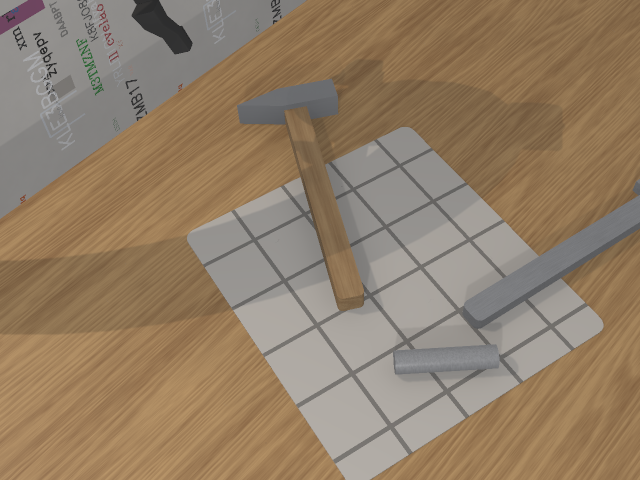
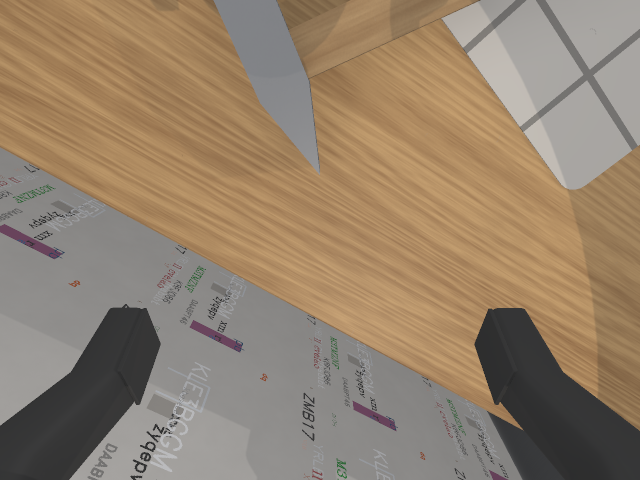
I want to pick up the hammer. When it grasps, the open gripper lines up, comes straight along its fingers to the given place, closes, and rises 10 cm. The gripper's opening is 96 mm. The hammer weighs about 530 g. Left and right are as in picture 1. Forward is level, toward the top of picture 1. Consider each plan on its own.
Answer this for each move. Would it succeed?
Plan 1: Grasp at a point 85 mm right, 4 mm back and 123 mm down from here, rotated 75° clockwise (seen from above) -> No.
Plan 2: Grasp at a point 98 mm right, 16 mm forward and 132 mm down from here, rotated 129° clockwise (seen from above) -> Yes.
